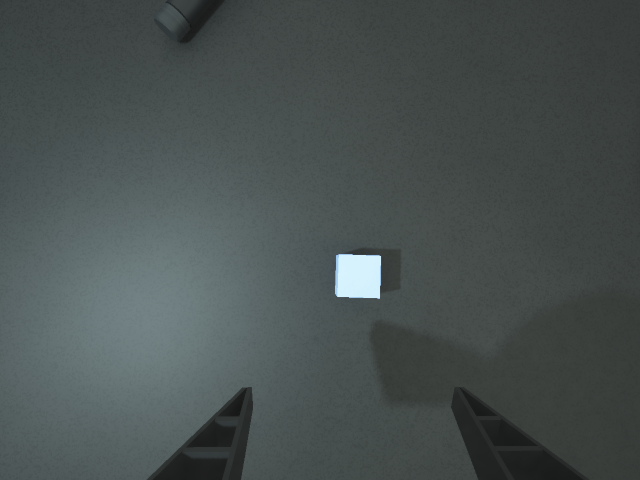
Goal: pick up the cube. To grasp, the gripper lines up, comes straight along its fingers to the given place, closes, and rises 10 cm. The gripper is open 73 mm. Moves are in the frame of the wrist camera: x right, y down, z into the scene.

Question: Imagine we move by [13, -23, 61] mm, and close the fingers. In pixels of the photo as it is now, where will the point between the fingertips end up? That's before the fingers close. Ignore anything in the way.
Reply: [367, 305]

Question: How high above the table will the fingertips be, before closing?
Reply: 30 mm

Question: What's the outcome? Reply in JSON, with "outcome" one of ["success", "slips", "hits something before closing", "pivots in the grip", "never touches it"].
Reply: {"outcome": "never touches it"}

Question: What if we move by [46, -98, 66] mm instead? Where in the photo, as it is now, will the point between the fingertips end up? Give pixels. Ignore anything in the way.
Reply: [426, 165]

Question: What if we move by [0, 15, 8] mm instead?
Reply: [351, 426]

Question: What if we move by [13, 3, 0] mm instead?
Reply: [388, 404]

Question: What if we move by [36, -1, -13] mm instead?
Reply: [466, 412]
